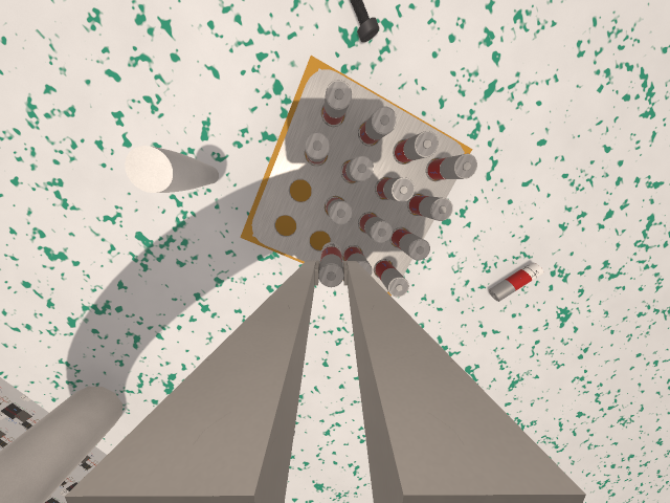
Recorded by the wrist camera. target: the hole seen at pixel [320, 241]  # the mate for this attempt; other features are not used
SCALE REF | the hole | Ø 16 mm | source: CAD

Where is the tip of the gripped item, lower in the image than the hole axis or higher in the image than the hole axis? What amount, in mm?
6 mm lower
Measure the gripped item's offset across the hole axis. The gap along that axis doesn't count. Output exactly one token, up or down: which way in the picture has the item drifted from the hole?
down
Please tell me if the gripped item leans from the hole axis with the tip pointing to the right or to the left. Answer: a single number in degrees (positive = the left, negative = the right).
-4
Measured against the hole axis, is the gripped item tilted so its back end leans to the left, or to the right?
Left
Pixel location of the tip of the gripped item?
(331, 251)
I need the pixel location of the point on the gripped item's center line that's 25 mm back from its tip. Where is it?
(331, 261)
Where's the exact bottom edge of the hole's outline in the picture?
(320, 251)
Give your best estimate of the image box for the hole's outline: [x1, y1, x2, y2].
[309, 230, 330, 251]
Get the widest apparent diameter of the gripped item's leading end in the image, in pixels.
19
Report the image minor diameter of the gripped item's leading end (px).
18
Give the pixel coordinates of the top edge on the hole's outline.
(319, 230)
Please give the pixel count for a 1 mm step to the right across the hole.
1.3
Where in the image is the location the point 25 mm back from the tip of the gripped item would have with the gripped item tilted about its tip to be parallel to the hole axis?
(334, 261)
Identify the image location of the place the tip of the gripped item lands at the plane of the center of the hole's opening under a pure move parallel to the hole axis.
(330, 249)
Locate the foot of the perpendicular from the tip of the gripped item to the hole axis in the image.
(320, 243)
